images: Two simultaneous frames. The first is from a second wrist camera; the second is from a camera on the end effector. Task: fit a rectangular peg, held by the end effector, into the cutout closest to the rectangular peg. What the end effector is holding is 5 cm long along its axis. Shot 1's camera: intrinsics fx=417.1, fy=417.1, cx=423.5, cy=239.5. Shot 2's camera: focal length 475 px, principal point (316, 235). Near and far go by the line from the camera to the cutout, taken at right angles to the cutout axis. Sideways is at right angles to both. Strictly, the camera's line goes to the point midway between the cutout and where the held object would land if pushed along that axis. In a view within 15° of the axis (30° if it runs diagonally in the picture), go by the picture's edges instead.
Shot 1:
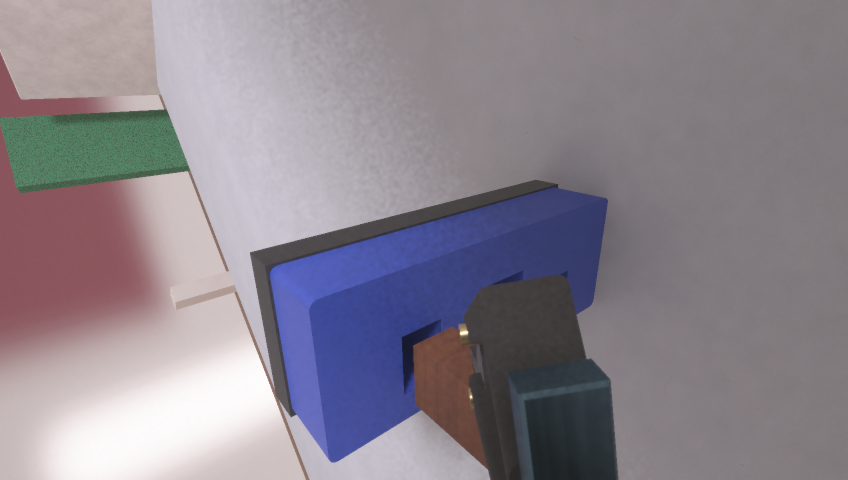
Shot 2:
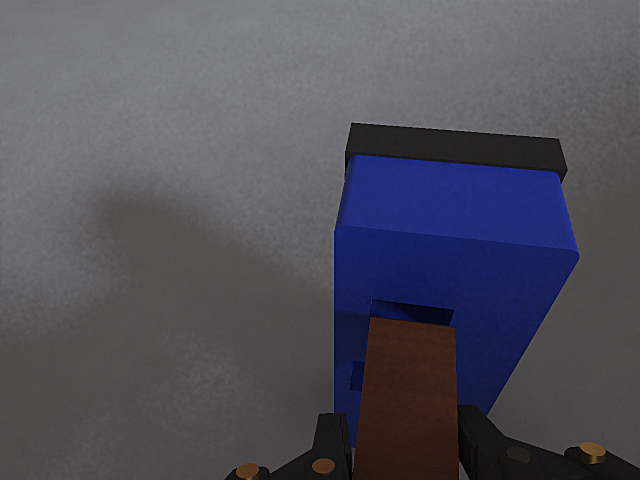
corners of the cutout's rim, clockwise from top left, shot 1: (401, 337), (440, 318), (441, 374), (404, 395)
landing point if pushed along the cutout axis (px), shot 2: (409, 320)
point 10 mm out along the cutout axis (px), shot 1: (442, 371)
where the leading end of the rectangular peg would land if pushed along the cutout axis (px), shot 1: (422, 356)
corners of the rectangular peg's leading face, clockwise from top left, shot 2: (374, 316), (449, 325), (441, 351), (371, 341)
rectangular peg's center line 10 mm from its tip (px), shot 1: (452, 379)
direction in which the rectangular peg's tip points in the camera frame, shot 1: [-0.63, -0.27, 0.73]
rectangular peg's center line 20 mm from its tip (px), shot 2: (405, 401)
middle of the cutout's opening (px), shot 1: (422, 356)

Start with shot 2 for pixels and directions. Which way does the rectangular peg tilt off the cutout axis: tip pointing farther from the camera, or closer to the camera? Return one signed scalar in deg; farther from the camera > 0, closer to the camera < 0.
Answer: 0
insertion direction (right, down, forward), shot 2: [0.17, -0.73, 0.67]

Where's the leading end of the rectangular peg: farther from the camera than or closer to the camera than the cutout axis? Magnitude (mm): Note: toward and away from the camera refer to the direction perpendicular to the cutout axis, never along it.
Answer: 0 mm

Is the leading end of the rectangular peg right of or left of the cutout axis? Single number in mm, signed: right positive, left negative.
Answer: 0
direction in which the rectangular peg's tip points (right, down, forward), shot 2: [0.17, -0.73, 0.67]
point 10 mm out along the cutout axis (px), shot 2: (407, 350)
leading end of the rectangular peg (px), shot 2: (408, 334)
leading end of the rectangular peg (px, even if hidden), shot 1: (431, 363)
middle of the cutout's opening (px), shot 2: (409, 320)
